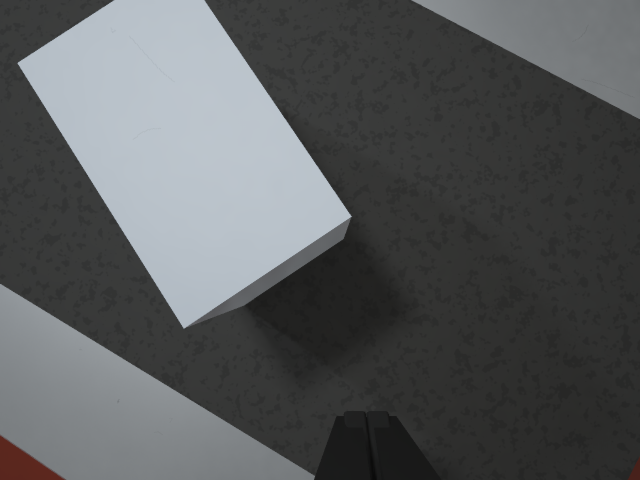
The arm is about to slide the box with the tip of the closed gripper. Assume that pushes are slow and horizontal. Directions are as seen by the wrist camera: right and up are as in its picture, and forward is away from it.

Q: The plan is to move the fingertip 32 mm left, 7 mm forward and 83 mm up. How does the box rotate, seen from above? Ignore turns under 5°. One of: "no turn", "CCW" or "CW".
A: CCW
